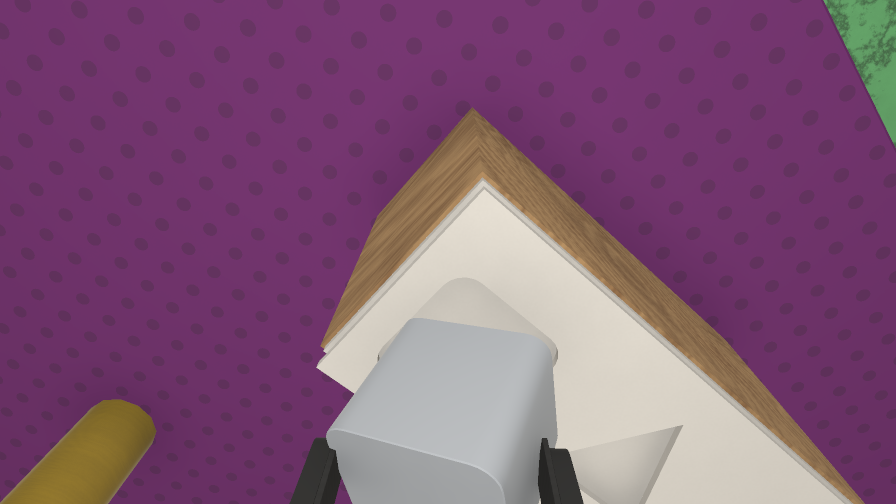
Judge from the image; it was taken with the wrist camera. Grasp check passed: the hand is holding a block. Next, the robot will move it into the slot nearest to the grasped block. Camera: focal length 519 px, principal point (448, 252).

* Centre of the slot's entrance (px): (467, 358)
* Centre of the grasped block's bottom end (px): (481, 382)
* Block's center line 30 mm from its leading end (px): (432, 482)
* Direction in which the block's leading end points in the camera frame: [0.39, -0.52, 0.76]
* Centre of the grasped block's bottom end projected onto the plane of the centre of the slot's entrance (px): (478, 339)
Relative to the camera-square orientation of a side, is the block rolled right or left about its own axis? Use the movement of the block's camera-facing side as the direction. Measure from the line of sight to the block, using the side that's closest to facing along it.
Left
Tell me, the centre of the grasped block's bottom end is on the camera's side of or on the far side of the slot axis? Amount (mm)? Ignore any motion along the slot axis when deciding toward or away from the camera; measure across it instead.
Camera's side, 6.6 mm
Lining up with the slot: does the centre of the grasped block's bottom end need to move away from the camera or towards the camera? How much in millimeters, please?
Away, 6.6 mm
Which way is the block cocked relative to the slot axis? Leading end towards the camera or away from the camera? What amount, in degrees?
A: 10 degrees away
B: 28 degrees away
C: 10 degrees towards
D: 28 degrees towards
C
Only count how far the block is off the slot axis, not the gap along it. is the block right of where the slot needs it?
yes
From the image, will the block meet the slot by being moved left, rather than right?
Yes
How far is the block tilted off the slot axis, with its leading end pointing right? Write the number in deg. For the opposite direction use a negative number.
22
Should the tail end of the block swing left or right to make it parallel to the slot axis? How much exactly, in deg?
Right, 22 degrees
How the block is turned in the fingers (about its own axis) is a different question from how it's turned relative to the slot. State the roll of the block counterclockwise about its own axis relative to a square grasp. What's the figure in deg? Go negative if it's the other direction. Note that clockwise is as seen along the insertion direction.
12
